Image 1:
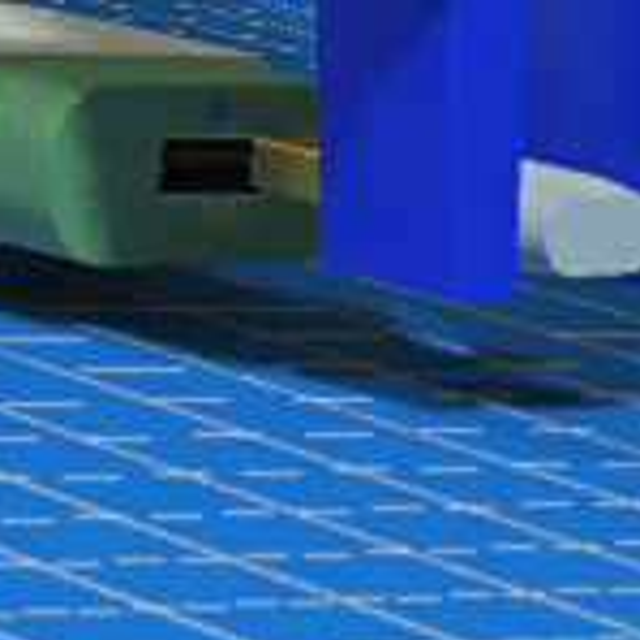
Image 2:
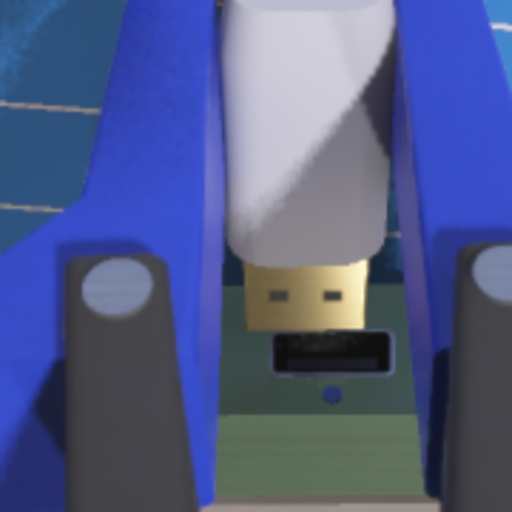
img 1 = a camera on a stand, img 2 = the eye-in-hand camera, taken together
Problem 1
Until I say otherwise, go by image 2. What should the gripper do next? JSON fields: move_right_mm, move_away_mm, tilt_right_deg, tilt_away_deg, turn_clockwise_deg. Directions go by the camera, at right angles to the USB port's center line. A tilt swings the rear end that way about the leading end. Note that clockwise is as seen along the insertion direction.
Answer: {"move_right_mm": 2.7, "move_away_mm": 1.9, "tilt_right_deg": -2, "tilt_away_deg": 0, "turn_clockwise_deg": 2}
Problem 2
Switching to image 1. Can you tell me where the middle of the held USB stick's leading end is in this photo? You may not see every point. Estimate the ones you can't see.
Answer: (302, 160)
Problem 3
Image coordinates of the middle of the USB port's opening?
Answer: (214, 166)
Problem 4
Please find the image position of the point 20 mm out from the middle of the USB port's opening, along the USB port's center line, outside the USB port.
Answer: (351, 199)
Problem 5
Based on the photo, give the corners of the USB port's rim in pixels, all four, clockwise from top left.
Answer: (161, 139), (268, 138), (265, 194), (158, 195)
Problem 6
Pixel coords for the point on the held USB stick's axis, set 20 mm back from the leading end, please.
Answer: (437, 194)
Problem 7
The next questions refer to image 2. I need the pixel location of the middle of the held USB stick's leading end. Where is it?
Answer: (304, 313)
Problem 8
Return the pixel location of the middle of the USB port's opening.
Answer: (332, 352)
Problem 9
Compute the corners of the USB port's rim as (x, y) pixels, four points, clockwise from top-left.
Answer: (273, 332), (390, 332), (391, 372), (272, 373)
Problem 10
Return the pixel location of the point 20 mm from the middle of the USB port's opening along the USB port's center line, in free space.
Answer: (329, 230)
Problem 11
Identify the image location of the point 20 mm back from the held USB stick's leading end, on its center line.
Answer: (306, 179)
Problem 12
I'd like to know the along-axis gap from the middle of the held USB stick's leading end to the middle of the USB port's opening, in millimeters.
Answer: 9
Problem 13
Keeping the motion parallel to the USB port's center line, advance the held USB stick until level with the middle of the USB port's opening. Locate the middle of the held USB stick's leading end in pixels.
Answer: (307, 368)
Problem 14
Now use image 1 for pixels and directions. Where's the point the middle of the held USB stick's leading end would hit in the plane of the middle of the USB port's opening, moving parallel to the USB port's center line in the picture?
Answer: (237, 145)
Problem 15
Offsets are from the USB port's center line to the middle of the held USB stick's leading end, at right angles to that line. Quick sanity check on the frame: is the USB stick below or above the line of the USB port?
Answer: Above
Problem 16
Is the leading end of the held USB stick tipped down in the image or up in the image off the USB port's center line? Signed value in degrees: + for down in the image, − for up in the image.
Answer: -0.6
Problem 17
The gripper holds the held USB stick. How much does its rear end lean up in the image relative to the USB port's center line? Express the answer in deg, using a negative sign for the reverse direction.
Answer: -0.6
